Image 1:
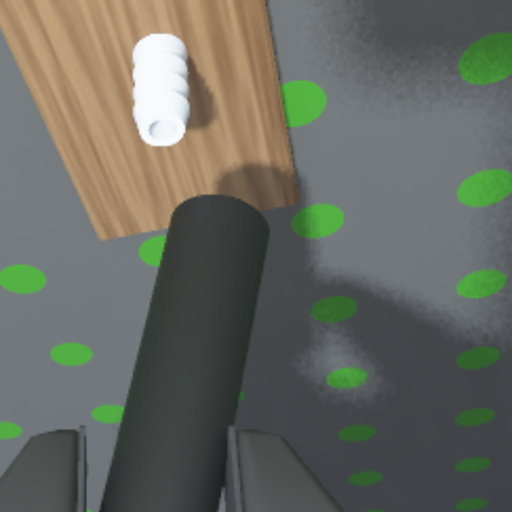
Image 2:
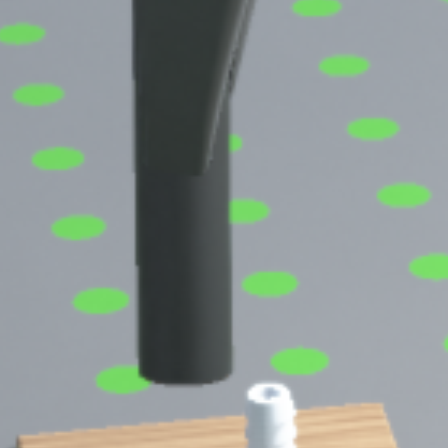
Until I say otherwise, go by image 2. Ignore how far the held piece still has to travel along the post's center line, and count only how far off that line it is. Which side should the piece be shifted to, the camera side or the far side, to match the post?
The far side, 6.0 mm.
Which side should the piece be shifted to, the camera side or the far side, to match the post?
The far side, 6.0 mm.
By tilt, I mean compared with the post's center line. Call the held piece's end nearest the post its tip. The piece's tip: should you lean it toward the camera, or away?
away
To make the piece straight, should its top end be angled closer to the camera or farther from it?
It should be angled closer to the camera.
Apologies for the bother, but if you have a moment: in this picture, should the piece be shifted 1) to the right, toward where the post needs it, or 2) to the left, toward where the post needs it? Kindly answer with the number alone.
1
